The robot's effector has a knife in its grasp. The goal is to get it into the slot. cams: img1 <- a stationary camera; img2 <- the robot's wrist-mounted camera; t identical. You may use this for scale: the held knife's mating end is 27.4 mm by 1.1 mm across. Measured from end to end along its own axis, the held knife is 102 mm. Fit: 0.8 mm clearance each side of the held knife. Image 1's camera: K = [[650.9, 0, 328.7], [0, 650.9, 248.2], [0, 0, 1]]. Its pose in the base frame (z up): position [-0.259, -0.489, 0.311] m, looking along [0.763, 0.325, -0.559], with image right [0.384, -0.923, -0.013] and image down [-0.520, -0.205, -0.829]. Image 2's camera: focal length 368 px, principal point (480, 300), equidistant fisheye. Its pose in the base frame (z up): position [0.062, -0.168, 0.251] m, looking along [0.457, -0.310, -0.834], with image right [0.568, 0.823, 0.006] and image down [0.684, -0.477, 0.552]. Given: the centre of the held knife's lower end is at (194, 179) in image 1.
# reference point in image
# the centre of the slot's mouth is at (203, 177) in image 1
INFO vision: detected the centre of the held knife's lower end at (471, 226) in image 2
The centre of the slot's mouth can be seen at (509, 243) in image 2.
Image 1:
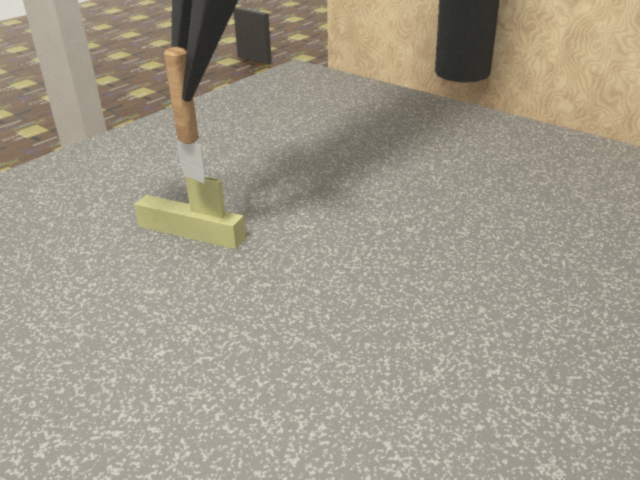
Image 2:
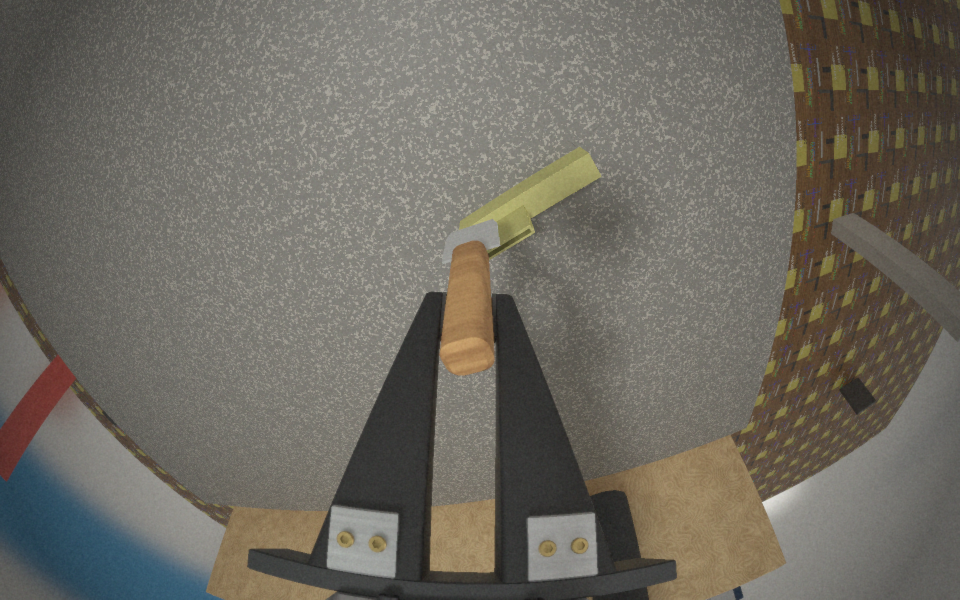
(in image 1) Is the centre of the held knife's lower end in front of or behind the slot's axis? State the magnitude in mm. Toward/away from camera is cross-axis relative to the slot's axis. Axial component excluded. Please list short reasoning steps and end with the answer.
Image 1: tip at (194, 179), slot at (203, 177)
Image 2: tip at (471, 226), slot at (509, 243)
Let g be the gap along the axis, d the offset away from image 1's camera, and s the offset to the right in image 1
s ≈ -7.4 mm
In image 1 it looks -0.4 mm out along the axis: 0.89 g + 0.45 d = -0.4
In image 2 it looks -17.6 mm across the axis (right is positive): 0.86 d - 0.52 s = -17.6
Solving: g = 12.2 mm, d = -24.9 mm
Answer: 24.9 mm in front

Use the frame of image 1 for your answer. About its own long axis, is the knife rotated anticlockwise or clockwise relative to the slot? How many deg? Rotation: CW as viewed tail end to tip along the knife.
15 degrees clockwise

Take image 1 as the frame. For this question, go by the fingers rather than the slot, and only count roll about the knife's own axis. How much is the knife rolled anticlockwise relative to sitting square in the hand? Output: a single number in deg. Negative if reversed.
22
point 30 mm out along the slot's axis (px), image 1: (198, 144)
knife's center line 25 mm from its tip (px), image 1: (189, 150)
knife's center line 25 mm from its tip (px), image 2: (470, 246)
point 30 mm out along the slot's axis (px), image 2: (513, 268)
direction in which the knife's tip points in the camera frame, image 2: [-0.01, -0.55, 0.83]
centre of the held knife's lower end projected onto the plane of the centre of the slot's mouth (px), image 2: (472, 218)
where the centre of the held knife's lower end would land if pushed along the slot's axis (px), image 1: (196, 192)
